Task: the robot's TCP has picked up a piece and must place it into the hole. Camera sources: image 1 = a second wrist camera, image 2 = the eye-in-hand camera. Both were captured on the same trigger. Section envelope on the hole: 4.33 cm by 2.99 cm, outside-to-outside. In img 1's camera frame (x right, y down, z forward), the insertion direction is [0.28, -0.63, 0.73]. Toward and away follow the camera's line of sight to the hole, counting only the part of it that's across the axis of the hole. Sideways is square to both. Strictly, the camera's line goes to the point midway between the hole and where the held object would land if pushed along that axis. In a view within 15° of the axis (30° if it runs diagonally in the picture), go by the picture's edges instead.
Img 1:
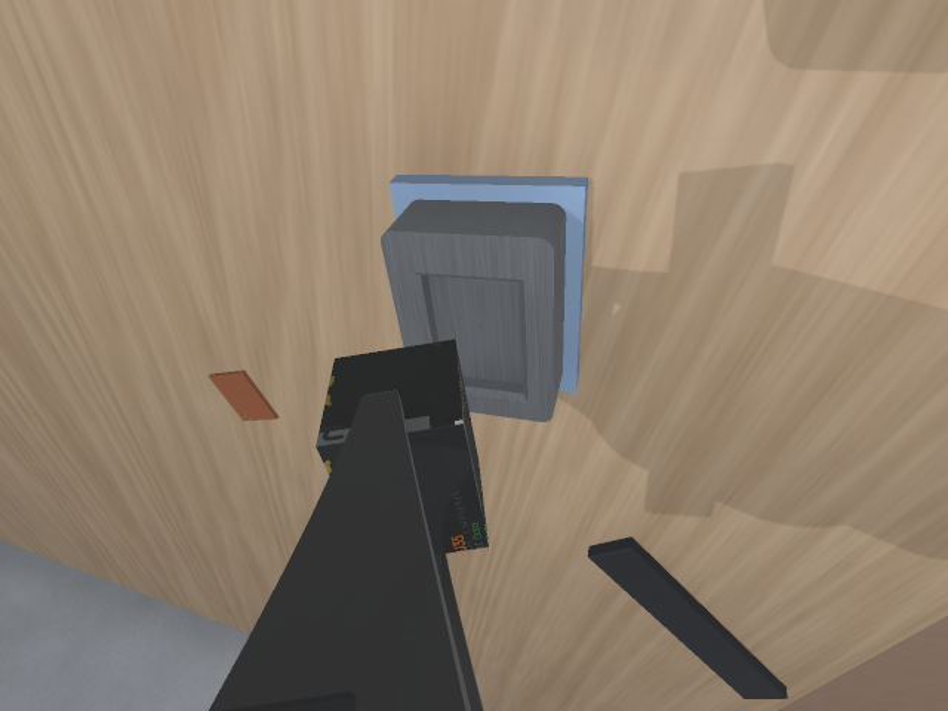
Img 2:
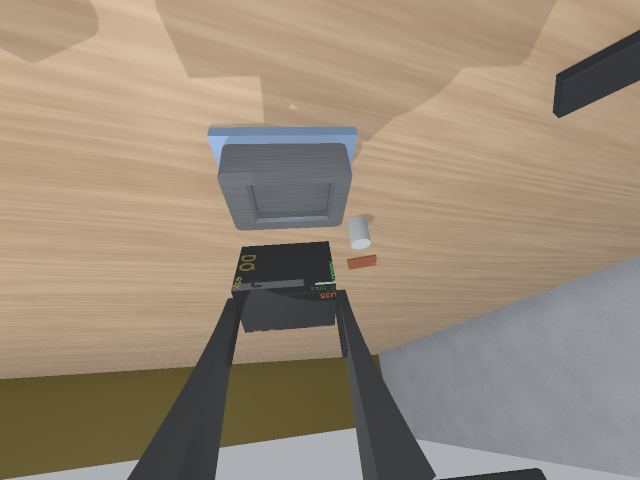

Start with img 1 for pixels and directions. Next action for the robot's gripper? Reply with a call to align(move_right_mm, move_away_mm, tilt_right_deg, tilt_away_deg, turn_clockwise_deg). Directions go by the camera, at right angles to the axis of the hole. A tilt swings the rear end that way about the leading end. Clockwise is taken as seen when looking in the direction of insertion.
align(6.5, 0.7, -18, 11, 3)
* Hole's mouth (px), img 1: (473, 341)
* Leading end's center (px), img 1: (413, 412)
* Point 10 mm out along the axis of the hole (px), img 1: (464, 361)
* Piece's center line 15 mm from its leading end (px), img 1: (412, 455)
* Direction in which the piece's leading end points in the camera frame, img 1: [-0.08, -0.60, 0.79]
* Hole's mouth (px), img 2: (292, 204)
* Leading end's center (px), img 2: (288, 265)
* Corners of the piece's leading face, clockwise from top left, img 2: (242, 246), (328, 240), (328, 281), (252, 287)
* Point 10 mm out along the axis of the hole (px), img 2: (292, 218)
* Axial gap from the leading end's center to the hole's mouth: 36.5 mm
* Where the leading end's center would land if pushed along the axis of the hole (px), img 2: (286, 210)
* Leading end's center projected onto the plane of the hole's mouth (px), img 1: (455, 330)
